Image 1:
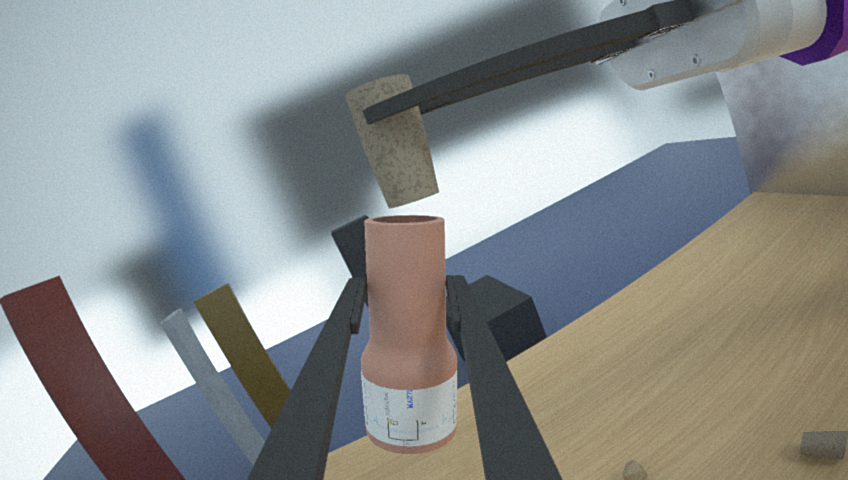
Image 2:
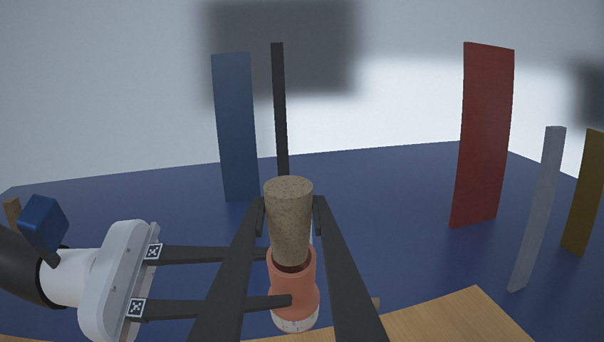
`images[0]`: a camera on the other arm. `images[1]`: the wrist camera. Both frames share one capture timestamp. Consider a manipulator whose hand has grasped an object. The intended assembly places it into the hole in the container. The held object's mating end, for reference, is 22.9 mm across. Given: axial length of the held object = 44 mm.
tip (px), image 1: (414, 200)
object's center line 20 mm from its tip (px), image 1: (397, 147)
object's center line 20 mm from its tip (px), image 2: (289, 225)
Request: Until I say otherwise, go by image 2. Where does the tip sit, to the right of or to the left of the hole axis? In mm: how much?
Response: 0.5 mm left
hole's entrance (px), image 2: (291, 255)
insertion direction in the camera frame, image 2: [0.00, 0.74, 0.67]
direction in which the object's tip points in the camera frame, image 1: [0.30, 0.94, 0.16]
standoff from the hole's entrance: 6.8 mm
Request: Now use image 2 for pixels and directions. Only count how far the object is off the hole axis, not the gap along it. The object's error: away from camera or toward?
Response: Toward the camera.
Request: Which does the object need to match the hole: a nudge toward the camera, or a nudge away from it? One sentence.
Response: It needs a nudge away from the camera.
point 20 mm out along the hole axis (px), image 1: (403, 163)
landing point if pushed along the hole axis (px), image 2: (290, 261)
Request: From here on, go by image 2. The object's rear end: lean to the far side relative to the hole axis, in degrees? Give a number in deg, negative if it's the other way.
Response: +16.7
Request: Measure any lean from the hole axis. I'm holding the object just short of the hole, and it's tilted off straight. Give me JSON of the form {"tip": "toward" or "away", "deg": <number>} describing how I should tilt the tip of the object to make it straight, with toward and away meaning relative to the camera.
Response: {"tip": "away", "deg": 16.7}
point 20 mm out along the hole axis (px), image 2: (290, 235)
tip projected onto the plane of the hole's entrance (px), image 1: (414, 218)
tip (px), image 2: (290, 254)
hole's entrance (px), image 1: (404, 218)
